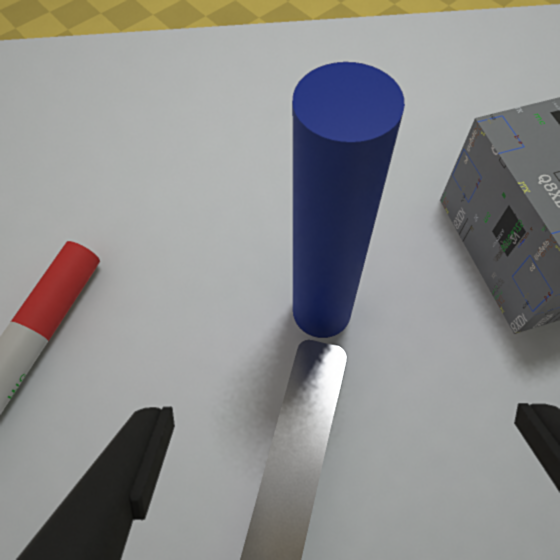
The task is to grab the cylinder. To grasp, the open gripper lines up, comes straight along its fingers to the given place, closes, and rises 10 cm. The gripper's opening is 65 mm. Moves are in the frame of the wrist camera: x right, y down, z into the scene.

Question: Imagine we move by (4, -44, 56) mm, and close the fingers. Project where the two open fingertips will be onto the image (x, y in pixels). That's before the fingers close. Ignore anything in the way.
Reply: (227, 219) and (441, 216)

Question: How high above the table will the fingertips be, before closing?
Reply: 67 mm

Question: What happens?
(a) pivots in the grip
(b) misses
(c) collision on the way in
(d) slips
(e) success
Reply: e

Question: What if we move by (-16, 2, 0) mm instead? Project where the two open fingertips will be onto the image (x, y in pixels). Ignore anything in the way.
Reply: (91, 424) and (431, 421)

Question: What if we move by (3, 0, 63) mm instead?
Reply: (224, 361) and (428, 359)
